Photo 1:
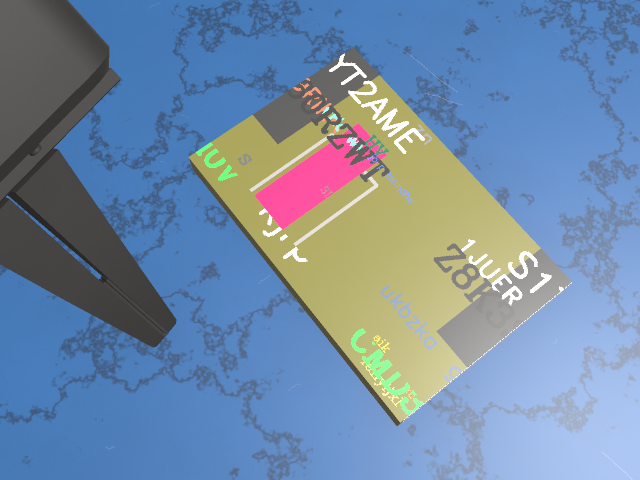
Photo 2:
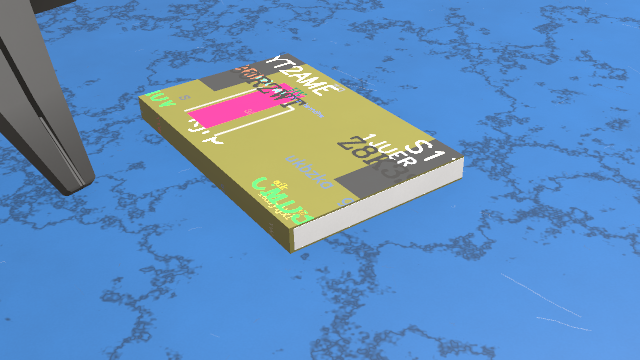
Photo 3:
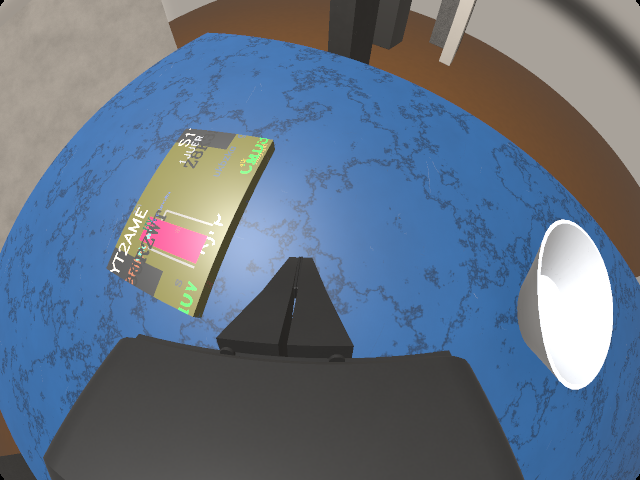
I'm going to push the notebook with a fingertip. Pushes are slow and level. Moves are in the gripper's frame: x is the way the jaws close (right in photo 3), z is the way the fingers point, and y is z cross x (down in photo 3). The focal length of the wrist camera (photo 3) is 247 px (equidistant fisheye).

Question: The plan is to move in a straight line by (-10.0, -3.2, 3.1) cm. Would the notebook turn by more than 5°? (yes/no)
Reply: no

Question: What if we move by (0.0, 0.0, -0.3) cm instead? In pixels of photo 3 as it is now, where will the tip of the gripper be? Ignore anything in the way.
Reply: (300, 263)
